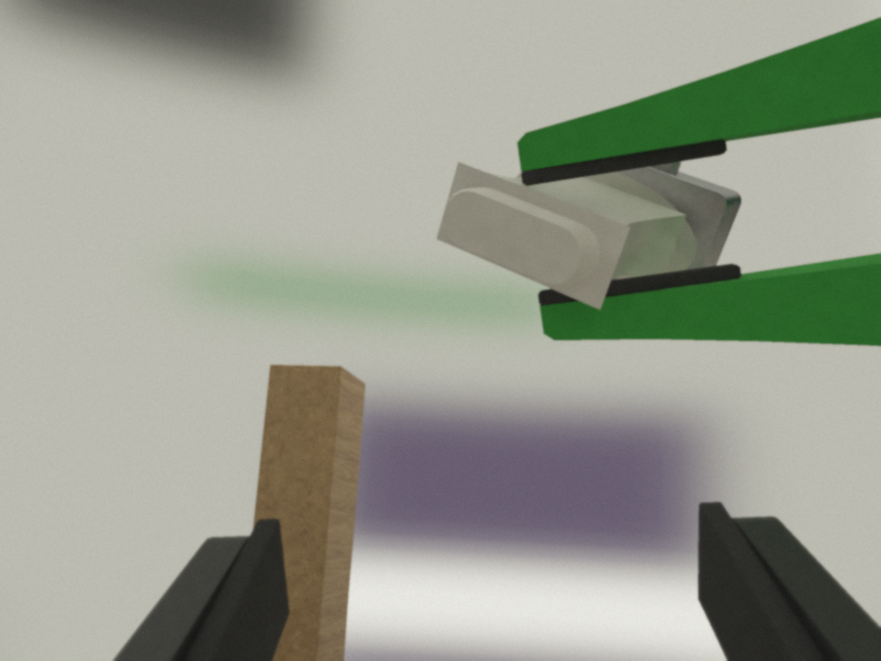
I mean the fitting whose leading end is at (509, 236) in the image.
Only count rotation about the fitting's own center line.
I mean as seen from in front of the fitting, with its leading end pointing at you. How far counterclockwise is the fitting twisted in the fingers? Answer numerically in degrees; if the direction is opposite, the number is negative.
-28
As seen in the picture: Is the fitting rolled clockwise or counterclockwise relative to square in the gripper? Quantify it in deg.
clockwise, 28°
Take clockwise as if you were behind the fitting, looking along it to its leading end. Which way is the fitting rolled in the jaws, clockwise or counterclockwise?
counterclockwise
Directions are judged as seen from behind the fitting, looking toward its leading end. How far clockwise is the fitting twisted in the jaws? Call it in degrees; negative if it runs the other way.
-28
